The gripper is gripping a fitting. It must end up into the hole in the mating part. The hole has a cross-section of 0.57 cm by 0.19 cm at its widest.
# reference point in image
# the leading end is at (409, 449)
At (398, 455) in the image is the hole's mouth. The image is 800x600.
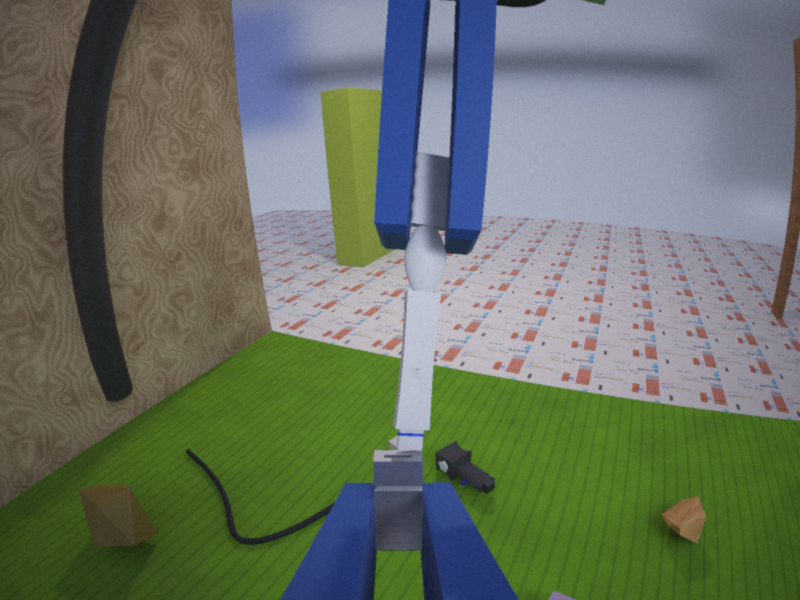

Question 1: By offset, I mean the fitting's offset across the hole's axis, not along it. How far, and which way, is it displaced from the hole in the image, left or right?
2.4 mm right
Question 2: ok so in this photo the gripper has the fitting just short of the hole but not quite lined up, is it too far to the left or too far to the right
too far to the right
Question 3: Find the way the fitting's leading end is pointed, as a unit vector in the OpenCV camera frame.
[-0.09, 0.99, -0.13]
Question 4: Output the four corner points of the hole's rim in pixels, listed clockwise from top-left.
(384, 454), (411, 454), (411, 457), (384, 457)
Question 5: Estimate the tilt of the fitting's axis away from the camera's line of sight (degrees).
78°
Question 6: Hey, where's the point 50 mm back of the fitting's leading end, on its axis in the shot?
(427, 228)
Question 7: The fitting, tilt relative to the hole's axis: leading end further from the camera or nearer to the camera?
Nearer
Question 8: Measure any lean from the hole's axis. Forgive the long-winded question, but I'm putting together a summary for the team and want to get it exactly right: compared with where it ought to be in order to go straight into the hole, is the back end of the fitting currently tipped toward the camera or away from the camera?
Away
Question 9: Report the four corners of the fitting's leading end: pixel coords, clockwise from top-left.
(396, 448), (420, 448), (421, 450), (397, 449)
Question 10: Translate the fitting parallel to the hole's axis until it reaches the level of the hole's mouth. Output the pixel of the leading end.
(409, 451)
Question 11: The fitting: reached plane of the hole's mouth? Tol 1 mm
Yes
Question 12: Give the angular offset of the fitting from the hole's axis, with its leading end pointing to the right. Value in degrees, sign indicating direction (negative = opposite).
-5
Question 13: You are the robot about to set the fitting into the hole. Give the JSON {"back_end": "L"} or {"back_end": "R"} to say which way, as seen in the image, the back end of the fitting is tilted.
{"back_end": "R"}
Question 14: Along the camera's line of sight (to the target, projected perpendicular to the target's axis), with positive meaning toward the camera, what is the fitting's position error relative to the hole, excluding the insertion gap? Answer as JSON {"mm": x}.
{"mm": -2.5}
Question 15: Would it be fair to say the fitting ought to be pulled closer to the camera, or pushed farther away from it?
pulled
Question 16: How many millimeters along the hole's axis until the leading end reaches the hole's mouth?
0.5 mm
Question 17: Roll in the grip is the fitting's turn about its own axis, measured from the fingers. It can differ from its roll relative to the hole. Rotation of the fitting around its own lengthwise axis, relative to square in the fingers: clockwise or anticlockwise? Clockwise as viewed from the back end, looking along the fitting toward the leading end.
Anticlockwise
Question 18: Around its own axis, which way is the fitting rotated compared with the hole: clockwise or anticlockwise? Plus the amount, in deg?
Anticlockwise, 11°
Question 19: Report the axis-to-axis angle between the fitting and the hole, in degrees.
11°
